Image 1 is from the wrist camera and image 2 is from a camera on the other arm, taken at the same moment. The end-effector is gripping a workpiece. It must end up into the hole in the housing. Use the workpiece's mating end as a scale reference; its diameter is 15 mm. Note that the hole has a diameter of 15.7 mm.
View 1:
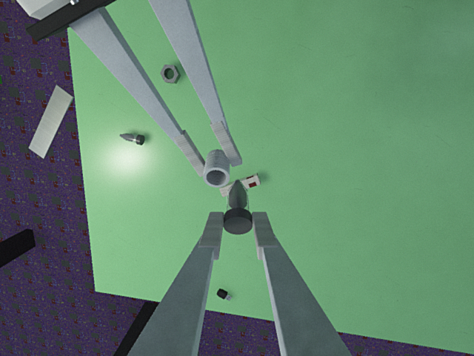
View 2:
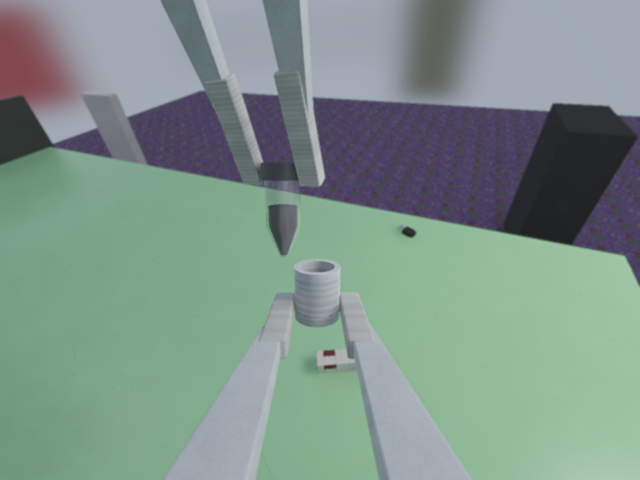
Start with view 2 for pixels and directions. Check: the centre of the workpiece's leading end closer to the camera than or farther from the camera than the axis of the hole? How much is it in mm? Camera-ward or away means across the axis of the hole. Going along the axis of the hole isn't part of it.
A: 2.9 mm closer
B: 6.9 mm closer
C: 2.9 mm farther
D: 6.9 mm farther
D
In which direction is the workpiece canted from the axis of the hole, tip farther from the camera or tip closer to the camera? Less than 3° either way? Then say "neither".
neither
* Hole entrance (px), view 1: [216, 177]
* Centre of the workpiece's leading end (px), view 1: [237, 180]
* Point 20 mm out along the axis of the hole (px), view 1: [214, 196]
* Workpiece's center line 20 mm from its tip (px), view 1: [237, 200]
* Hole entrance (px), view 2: [317, 266]
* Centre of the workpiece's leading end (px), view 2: [284, 256]
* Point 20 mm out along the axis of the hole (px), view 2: [317, 221]
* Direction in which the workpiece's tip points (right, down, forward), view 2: [0.00, 0.97, 0.23]
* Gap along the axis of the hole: 2.8 mm
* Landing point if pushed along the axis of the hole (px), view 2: [284, 261]
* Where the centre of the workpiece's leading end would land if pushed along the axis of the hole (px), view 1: [237, 178]
